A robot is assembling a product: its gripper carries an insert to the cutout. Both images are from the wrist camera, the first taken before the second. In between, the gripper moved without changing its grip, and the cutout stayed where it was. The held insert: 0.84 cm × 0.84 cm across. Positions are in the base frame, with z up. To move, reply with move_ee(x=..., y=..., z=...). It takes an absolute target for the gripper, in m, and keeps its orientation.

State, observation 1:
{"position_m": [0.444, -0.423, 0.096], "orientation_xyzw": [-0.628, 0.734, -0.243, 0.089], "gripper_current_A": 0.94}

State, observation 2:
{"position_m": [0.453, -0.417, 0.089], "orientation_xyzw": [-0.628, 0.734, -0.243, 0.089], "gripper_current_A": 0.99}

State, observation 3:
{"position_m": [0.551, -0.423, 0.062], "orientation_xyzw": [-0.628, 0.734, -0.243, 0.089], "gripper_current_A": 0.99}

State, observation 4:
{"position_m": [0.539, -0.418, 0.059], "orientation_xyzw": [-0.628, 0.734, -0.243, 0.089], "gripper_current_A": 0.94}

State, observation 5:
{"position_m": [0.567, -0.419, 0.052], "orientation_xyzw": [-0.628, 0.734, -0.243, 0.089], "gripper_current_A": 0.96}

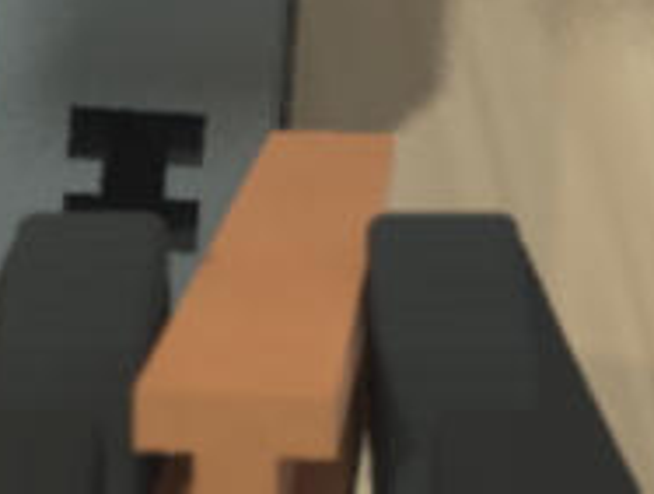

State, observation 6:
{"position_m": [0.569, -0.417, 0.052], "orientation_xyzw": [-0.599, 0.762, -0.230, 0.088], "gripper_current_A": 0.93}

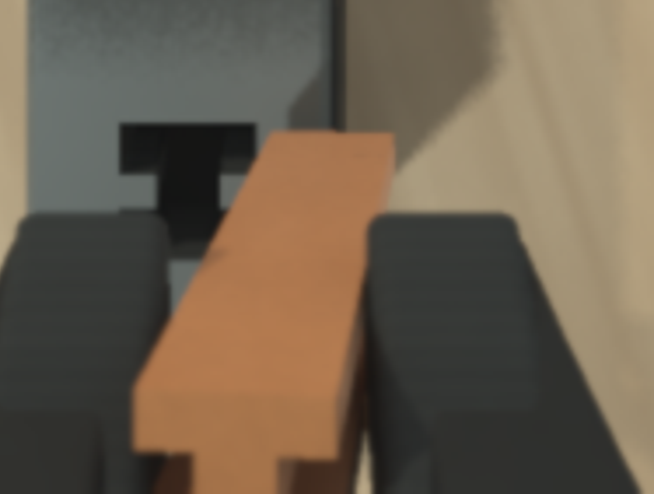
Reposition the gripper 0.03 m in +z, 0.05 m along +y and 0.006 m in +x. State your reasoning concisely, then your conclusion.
Now at [0.569, -0.417, 0.052]
Move by [0.006, 0.050, 0.030]
x: 0.569 + 0.006 = 0.575
y: -0.417 + 0.050 = -0.367
z: 0.052 + 0.030 = 0.082
=> move_ee(x=0.575, y=-0.367, z=0.082)

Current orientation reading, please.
[-0.599, 0.762, -0.230, 0.088]

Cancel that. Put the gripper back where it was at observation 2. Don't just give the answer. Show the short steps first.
Now at [0.569, -0.417, 0.052]
Move by [-0.116, 0.000, 0.037]
x: 0.569 - 0.116 = 0.453
y: -0.417 + 0.000 = -0.417
z: 0.052 + 0.037 = 0.089
=> move_ee(x=0.453, y=-0.417, z=0.089)
